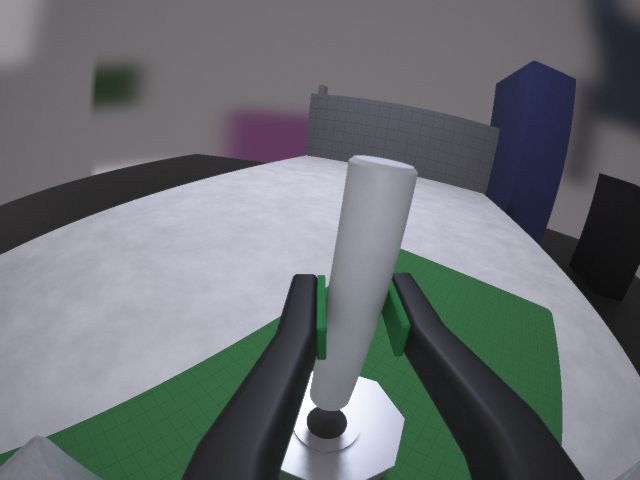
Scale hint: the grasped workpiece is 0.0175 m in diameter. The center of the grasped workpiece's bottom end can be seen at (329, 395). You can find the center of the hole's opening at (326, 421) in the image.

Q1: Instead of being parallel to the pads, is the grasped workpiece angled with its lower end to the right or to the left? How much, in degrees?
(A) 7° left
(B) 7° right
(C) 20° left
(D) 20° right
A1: A
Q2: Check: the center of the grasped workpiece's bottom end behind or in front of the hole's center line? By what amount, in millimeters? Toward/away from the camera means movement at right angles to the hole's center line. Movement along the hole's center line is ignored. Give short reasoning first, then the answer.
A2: Lower end at (329, 395), hole at (326, 421)
Gap along the axis ≈ 17.9 mm
Pushed straight in, it lands at (324, 414)
Its miss has a component of 6.6 px away from the viewer
Scale that way ≈ 1.75 px/mm
Offset = 6.6 / 1.75 = 3.8 mm
So: Behind, 3.8 mm
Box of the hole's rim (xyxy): [306, 405, 347, 439]
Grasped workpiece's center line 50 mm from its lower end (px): (353, 309)
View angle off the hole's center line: 28°
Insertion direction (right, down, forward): [-0.12, 0.91, 0.39]
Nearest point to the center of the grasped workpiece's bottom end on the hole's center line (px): (332, 403)
